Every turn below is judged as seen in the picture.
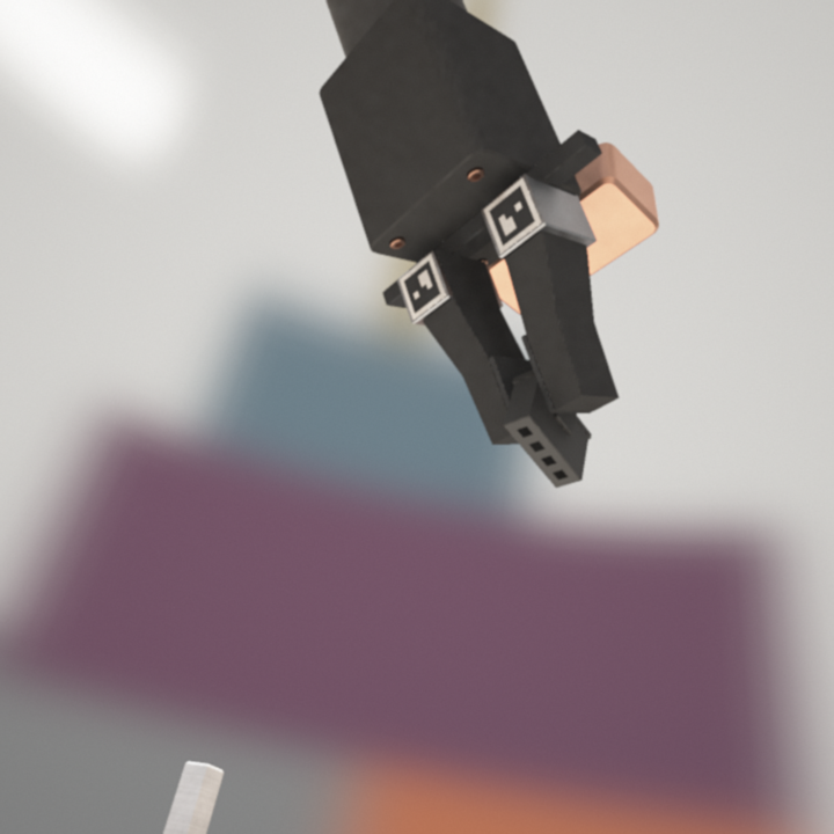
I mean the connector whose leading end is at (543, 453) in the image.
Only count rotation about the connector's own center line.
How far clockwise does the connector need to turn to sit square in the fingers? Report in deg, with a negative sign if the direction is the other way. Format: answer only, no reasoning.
-8
